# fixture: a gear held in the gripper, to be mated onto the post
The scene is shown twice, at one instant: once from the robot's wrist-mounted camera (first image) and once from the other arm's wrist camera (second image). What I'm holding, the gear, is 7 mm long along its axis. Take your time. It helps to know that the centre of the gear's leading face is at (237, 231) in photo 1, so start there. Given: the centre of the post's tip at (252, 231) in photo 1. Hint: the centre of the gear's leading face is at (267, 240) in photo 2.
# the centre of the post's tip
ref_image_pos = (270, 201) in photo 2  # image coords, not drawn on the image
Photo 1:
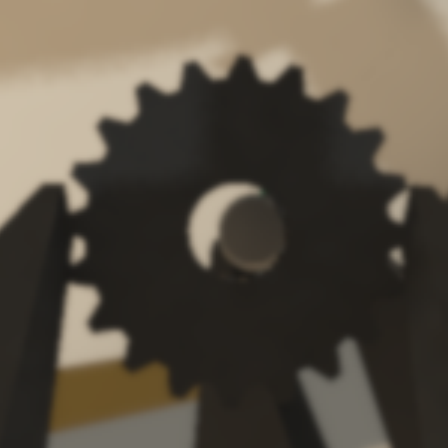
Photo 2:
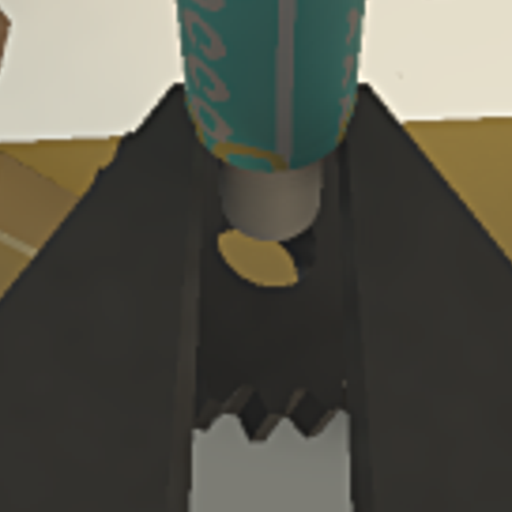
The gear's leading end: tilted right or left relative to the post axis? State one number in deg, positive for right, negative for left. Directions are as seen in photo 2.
16

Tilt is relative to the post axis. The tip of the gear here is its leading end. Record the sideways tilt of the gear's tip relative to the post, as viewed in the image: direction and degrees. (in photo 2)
Right, 16°

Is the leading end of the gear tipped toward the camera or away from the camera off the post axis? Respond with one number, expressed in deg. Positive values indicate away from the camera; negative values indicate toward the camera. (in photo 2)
4
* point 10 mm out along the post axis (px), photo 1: (230, 230)
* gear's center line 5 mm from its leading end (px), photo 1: (237, 230)
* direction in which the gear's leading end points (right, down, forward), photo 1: [-0.01, 0.07, 1.00]
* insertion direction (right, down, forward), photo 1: [0.28, 0.05, 0.96]
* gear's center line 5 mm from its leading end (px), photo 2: (255, 262)
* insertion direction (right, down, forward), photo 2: [0.00, -0.55, -0.84]
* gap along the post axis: 8 mm
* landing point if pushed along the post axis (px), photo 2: (267, 203)
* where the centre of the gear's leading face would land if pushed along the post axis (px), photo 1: (255, 232)

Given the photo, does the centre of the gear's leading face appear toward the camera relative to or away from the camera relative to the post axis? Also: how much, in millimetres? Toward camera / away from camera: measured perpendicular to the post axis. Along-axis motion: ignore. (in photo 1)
0 mm

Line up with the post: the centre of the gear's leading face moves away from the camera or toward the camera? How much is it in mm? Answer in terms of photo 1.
0 mm

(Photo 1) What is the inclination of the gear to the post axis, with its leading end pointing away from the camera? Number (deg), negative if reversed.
17

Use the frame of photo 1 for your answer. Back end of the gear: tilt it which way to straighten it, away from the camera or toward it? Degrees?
Away from the camera, 17°
